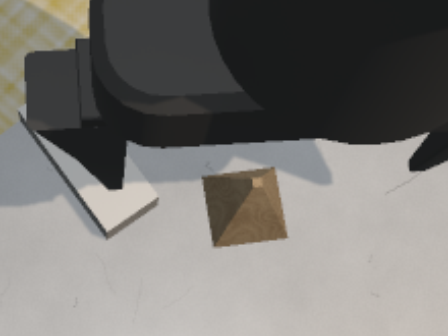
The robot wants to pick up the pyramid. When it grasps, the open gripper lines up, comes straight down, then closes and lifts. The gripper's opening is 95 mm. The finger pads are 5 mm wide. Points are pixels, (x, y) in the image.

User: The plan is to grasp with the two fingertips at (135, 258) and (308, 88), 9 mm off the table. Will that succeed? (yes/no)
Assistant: no
